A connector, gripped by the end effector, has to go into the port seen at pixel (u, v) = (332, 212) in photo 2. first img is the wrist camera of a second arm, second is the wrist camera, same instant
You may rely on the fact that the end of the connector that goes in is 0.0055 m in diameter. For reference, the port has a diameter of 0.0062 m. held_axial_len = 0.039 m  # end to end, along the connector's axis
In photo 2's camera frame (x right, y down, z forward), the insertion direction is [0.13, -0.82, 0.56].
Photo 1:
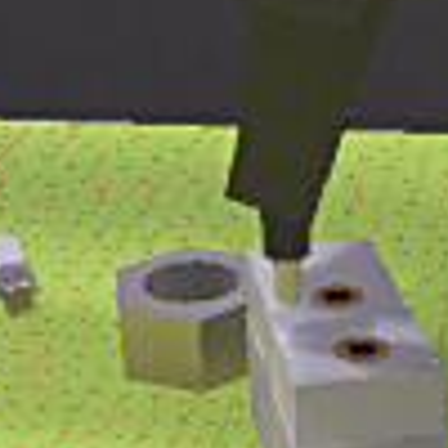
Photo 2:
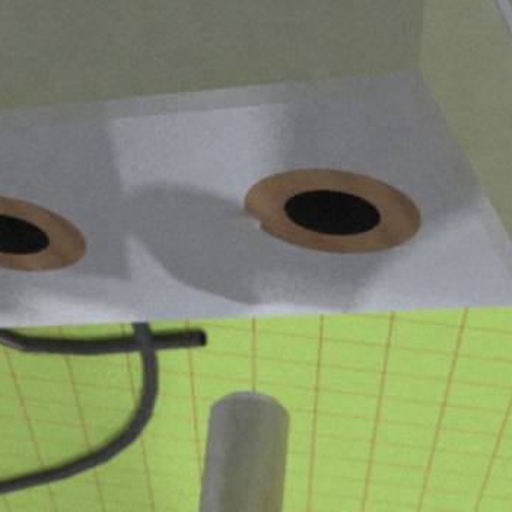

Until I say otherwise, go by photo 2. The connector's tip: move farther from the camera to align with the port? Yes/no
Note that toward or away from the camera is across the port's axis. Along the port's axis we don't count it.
no
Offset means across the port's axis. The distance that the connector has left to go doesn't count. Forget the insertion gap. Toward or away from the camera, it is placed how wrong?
Too far away from the camera
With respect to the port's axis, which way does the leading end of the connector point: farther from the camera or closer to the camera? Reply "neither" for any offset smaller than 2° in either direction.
neither
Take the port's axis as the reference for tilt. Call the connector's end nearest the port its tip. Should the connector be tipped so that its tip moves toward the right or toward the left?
Its tip should move toward the right.
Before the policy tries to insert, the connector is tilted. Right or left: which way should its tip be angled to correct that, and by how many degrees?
Right, 2 degrees
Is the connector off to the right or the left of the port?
It's off to the left.
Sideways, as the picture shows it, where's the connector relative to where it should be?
Too far left
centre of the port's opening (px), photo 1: (362, 349)
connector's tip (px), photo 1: (290, 301)
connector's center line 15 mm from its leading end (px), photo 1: (286, 233)
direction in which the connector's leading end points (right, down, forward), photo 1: [0.07, 0.85, 0.52]
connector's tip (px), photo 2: (251, 401)
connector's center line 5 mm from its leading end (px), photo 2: (244, 473)
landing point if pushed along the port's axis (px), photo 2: (264, 303)
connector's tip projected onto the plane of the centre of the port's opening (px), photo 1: (291, 333)
